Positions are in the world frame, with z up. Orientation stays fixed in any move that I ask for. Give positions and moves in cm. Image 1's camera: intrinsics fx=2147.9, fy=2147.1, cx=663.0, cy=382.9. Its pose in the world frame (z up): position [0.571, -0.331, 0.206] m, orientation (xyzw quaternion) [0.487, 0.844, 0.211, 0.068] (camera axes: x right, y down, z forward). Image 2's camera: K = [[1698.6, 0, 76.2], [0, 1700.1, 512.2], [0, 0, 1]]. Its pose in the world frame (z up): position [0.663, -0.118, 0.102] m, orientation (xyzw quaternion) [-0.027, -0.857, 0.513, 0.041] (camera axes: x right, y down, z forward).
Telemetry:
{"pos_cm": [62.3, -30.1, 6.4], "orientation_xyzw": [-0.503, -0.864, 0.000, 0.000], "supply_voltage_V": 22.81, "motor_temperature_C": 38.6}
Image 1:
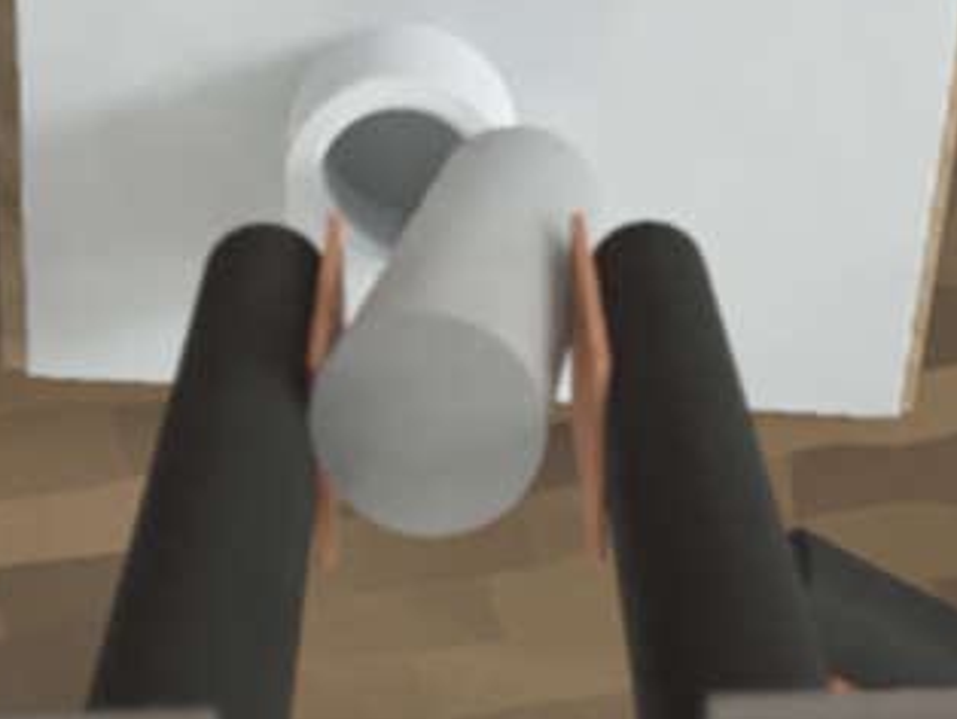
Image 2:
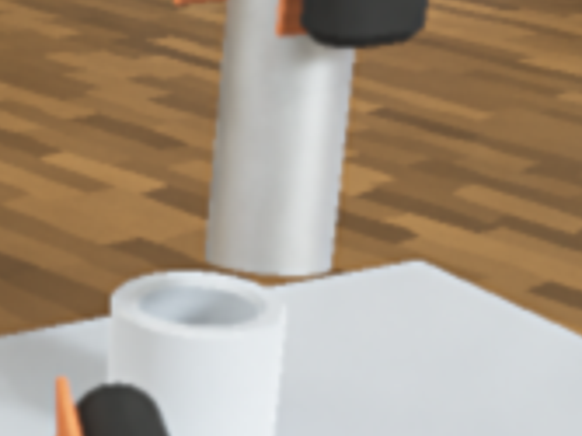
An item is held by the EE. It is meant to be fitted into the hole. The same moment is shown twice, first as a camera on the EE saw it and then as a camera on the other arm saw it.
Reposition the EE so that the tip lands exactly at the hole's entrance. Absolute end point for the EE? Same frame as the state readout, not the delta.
[62.9, -30.9, 5.6]
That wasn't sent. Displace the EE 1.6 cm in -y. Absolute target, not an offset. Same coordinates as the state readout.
[62.3, -31.7, 6.4]
